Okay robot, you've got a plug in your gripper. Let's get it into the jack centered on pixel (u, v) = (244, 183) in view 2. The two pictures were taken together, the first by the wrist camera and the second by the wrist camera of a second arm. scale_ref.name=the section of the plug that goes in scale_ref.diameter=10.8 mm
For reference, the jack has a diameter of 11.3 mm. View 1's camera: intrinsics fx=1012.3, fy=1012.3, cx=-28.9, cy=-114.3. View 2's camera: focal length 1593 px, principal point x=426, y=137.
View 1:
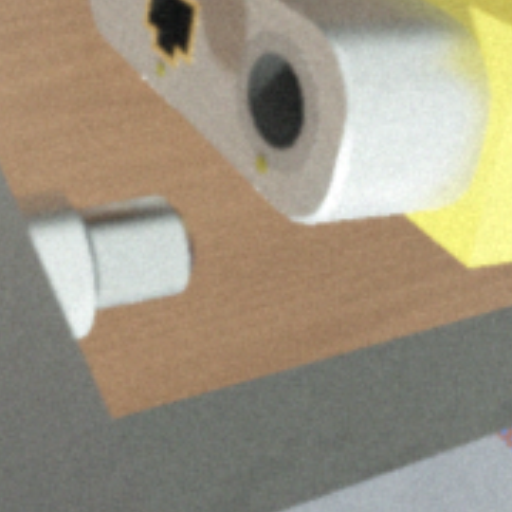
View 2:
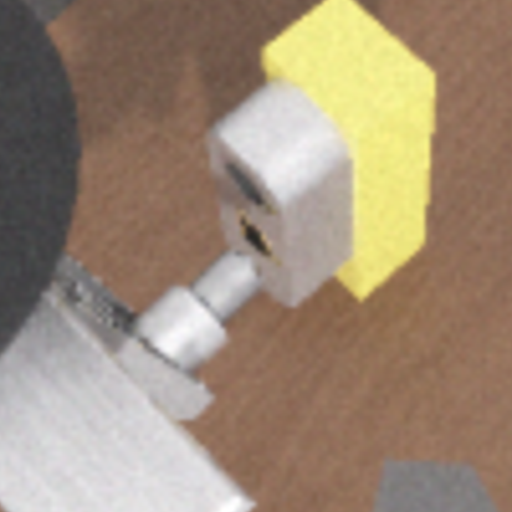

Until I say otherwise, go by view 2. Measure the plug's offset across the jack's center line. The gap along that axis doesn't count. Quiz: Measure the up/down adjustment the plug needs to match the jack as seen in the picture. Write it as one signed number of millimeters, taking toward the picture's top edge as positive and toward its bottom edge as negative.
+13 mm
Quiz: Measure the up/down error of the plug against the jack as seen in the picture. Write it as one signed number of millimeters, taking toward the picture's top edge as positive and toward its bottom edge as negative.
-13 mm
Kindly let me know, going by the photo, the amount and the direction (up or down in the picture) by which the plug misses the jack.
Down, 13 mm
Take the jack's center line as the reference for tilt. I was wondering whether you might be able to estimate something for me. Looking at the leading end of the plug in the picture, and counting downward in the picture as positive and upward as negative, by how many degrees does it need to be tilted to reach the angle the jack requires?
+4°
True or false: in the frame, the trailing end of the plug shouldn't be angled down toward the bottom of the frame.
True
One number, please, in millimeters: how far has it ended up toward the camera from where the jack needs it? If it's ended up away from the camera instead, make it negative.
+9 mm
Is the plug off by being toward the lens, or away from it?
Toward the lens, 9 mm.
